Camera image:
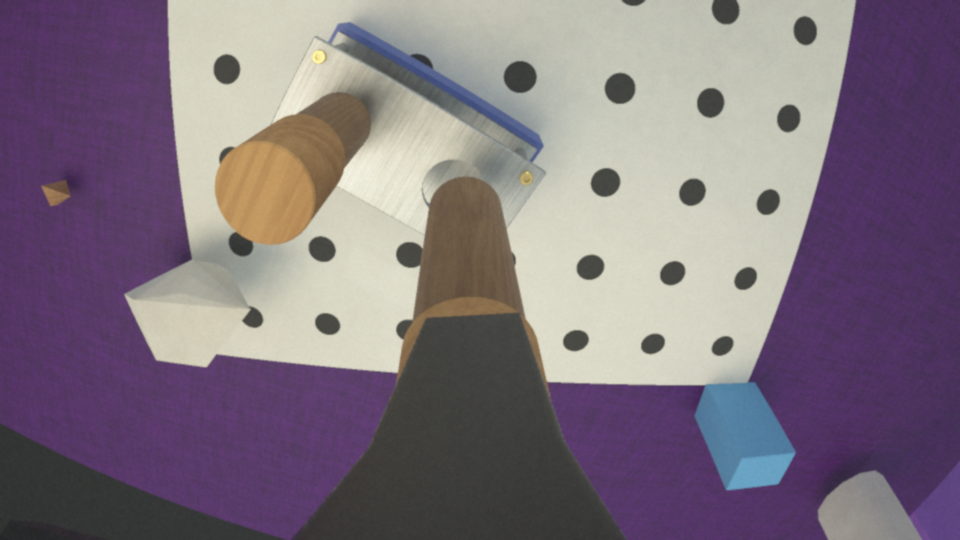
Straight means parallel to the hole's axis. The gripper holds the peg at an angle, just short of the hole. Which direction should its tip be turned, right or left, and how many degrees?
Right, 2 degrees
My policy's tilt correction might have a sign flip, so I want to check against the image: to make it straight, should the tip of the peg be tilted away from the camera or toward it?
The tip should be tilted toward the camera.
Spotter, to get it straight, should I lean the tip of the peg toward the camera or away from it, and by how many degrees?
Toward the camera, 2°
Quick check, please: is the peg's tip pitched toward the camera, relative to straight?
No
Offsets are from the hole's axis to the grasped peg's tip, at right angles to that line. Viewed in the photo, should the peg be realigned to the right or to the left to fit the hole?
Left
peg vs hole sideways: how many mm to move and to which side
4.8 mm, left
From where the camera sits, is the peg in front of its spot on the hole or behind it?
in front
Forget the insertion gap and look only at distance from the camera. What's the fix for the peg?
Move it away from the camera.
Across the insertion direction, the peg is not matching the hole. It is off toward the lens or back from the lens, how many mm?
Toward the lens, 3.0 mm.
